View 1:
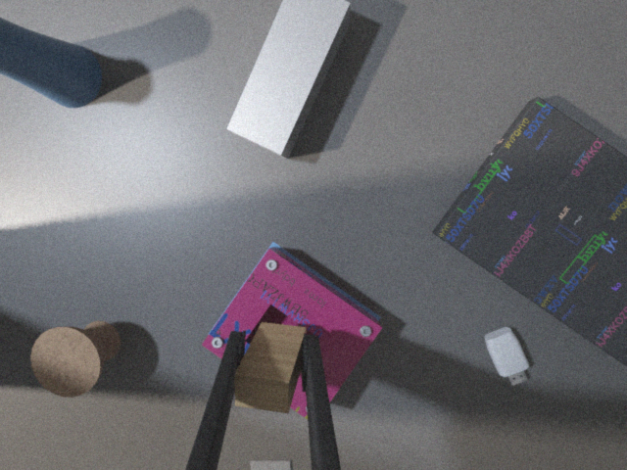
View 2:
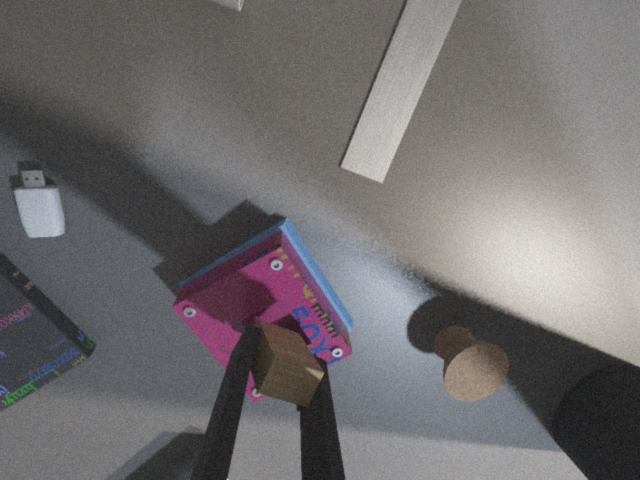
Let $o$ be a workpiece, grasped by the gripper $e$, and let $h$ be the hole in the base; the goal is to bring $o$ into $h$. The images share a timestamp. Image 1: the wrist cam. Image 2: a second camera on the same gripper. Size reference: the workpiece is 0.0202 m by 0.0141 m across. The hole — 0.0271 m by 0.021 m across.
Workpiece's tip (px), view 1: (283,338)
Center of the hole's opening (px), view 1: (281,339)
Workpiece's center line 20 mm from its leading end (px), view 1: (272,366)
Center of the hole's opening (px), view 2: (277,332)
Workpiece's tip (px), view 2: (272,340)
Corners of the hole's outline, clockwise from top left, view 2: (240,321), (281,299), (312,343), (273,362)
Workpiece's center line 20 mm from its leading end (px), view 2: (282,361)
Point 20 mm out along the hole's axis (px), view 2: (274,363)
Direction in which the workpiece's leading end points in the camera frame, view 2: [-0.31, -0.16, 0.94]
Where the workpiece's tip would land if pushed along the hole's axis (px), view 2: (272,334)
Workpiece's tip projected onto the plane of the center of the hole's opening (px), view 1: (284,335)

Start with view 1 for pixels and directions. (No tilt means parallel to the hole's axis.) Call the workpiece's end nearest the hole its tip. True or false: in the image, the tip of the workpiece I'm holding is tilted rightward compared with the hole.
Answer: True

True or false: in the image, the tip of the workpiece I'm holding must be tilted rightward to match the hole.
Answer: False

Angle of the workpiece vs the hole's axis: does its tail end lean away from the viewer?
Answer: Yes

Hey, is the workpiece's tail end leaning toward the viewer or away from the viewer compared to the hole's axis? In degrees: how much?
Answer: 19° away

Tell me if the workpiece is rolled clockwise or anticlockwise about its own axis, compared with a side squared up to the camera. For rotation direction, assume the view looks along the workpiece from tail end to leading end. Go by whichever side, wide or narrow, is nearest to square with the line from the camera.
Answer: Anticlockwise

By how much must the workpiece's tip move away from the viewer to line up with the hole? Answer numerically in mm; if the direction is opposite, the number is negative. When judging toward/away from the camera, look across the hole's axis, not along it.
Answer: 2.1

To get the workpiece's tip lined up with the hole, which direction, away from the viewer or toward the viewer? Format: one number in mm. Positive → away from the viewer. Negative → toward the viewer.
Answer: 2.1

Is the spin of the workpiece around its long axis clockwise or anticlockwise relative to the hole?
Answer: Anticlockwise

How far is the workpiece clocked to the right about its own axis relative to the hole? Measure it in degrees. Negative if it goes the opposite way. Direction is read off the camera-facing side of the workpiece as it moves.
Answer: -31
